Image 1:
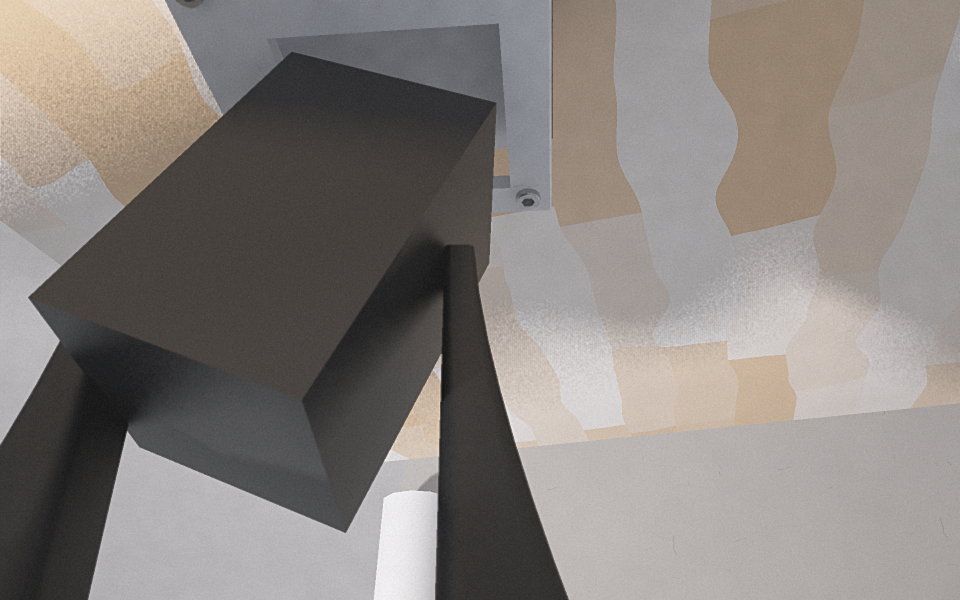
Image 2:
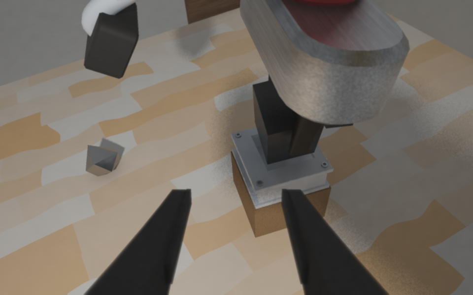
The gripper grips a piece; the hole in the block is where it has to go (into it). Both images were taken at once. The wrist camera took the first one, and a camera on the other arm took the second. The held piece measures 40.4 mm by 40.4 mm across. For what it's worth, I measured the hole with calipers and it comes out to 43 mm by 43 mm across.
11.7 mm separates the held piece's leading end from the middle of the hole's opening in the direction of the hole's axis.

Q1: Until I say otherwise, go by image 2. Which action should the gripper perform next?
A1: Tilt the piece's rear end 22° farther from the camera, pivoting on its tip. Roll it 5° counterclockwise, as seen from its rear end. Move the piece 1.0 mm left. Then guide it straight in.
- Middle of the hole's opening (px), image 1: [402, 121]
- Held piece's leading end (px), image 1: [398, 165]
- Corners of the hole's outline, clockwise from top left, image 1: [266, 38], [498, 23], [510, 187], [328, 196]
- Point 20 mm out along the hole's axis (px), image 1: [393, 193]
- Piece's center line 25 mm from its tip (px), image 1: [336, 248]
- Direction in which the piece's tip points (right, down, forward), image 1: [0.37, -0.71, 0.60]
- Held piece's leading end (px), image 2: [283, 137]
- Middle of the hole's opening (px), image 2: [282, 146]
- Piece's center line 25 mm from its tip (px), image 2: [285, 125]
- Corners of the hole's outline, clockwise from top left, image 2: [250, 135], [295, 124], [315, 157], [267, 171]
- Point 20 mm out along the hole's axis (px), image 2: [283, 130]
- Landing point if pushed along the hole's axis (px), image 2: [283, 146]
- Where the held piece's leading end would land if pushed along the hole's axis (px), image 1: [402, 125]

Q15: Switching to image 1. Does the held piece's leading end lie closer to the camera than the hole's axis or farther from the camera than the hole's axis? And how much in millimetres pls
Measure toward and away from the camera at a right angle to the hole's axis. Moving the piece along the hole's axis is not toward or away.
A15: 1.0 mm farther
